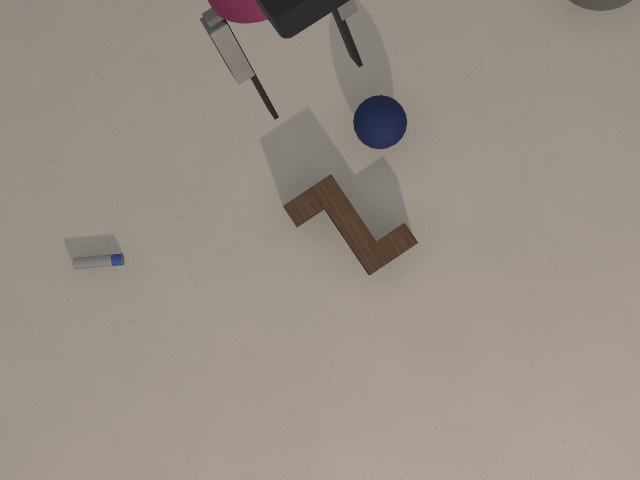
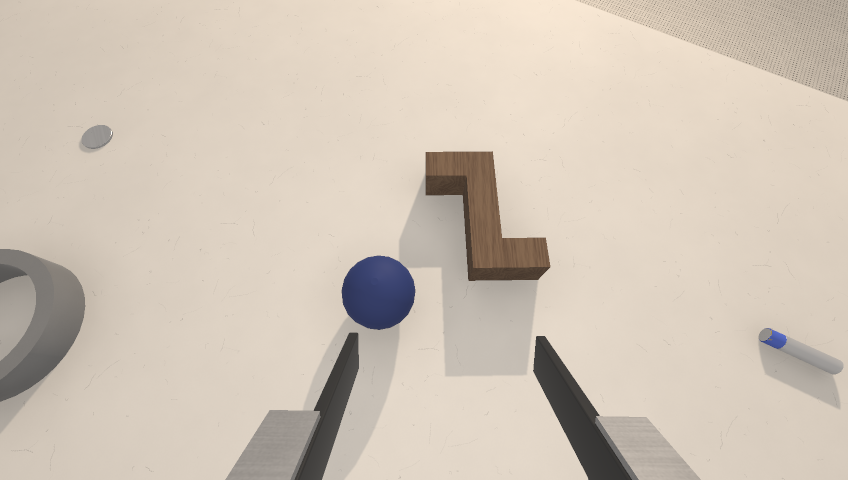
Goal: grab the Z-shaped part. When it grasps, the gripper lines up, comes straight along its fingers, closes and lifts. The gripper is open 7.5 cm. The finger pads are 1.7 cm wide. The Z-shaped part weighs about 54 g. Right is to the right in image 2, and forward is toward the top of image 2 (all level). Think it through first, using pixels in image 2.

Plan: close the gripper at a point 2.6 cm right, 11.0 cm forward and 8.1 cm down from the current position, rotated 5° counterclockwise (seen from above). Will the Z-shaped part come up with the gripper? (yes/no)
Open fingertips: (420, 215) and (520, 209)
Their height above the table: 1.2 cm
Way in: clear.
The fingers overlap it by 2.6 cm from their tips.
Width at the pads: 2.1 cm
Once gripped, the pads press on it head-on.
Weight: about 54 g
Center of mass: (480, 214)
The pads can hold that.
Answer: yes
